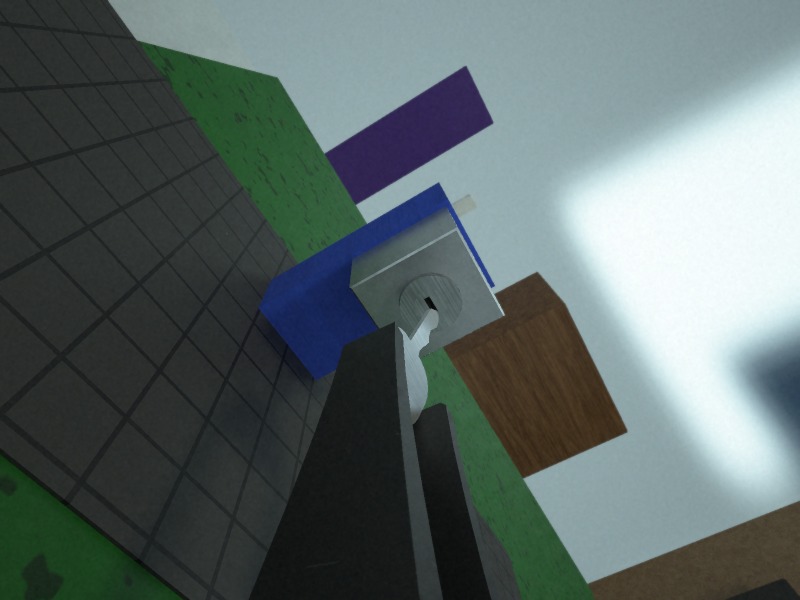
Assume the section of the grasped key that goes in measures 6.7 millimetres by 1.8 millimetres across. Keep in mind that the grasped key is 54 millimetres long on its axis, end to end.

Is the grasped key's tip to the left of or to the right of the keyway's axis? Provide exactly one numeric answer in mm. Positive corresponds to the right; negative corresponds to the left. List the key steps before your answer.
Tip at (435, 313), keyway at (431, 304)
Gap along the axis ≈ 8.5 mm
Pushed straight in, it lands at (432, 303)
Its miss has a component of 2.1 px to the right
Scale that way ≈ 2.66 px/mm
Offset = 2.1 / 2.66 = 0.8 mm
So: +0.8
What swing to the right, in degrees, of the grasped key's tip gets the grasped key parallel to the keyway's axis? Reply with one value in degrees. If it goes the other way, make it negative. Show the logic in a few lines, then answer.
Tip at (435, 313)
30 mm back along its center line: (409, 356)
If it were straight, that would be at (446, 358)
The difference has a component of 35.4 px to the left
At about 3.25 px/mm, that's 35.4 / 3.25 = 10.9 mm
Its tail end leans asin(10.9 / 30) = 21° that way, so its tip points to the right
So: -21
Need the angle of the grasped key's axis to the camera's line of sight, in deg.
31 degrees
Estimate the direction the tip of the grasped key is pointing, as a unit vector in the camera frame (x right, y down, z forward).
[0.33, -0.41, 0.85]
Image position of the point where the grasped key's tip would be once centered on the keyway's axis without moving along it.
(433, 315)
